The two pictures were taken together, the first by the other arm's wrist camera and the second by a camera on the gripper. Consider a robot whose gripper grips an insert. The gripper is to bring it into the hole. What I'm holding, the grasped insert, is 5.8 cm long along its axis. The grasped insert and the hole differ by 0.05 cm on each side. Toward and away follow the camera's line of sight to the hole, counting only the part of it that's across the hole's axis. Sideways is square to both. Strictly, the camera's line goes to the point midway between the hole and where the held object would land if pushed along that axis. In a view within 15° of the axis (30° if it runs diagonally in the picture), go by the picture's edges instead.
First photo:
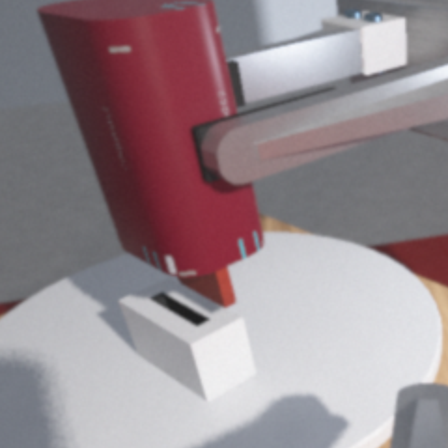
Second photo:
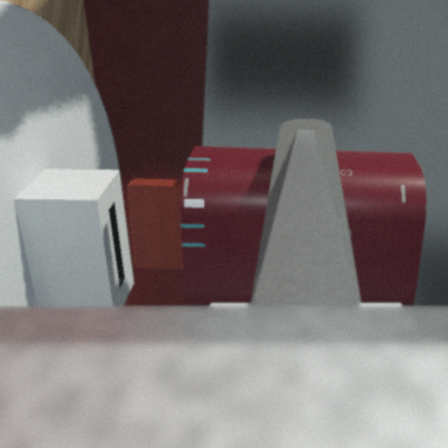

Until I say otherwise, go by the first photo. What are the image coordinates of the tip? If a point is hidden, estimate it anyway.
(207, 293)
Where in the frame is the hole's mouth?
(179, 308)
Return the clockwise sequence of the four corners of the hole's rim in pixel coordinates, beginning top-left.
(148, 298), (162, 291), (211, 319), (196, 326)
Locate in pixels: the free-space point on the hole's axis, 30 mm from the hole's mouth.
(141, 185)
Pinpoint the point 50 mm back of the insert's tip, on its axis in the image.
(138, 53)
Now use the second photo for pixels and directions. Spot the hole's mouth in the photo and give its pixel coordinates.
(117, 245)
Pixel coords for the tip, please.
(132, 223)
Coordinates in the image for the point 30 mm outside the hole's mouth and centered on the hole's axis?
(253, 247)
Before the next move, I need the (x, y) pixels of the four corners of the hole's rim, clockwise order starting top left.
(114, 200), (125, 278), (119, 289), (108, 209)
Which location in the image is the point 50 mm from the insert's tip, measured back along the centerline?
(371, 230)
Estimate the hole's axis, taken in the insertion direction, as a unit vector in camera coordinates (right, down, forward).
[-1.00, -0.02, -0.01]
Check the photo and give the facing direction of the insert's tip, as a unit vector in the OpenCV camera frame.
[-1.00, -0.03, -0.03]
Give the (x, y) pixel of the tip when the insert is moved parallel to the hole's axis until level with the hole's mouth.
(107, 223)
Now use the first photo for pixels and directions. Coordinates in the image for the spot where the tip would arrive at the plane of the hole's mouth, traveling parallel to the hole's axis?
(212, 312)
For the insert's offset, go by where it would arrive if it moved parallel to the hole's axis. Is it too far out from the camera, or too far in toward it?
Too far in toward the camera, 5.4 mm.
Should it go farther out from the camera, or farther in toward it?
Farther out from the camera, 5.4 mm.
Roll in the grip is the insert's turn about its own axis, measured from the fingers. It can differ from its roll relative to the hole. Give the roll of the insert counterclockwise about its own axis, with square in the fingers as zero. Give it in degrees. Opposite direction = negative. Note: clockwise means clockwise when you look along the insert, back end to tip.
0
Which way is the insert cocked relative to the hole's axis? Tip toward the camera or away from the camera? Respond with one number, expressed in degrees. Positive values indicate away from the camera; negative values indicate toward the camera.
-1
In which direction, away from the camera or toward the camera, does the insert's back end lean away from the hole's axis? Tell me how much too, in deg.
Away, 1°
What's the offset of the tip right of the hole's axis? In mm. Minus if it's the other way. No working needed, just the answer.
6.9
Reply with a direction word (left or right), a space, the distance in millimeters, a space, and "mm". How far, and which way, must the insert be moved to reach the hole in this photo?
left 6.9 mm
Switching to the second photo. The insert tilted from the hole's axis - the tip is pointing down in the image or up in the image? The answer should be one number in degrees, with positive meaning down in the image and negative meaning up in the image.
-1
